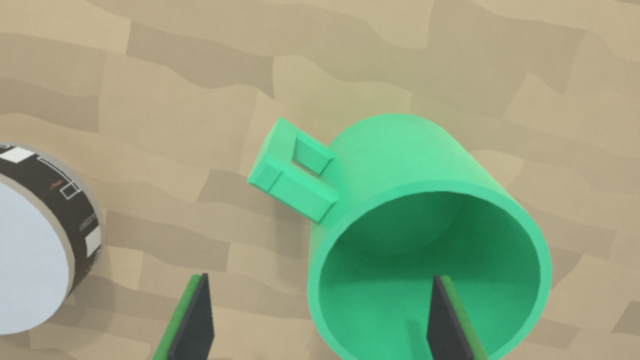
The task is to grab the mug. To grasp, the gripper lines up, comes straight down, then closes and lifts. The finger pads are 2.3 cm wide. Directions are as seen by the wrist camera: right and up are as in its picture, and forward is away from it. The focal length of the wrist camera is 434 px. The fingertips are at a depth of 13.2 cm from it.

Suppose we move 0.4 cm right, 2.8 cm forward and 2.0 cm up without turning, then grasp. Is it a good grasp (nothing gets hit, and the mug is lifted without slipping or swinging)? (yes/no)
yes

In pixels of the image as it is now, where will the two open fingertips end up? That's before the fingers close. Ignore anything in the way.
(240, 228) and (419, 229)

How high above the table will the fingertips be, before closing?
5.5 cm

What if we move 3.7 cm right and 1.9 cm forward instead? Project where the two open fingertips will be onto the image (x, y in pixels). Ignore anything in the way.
(330, 289) and (520, 290)
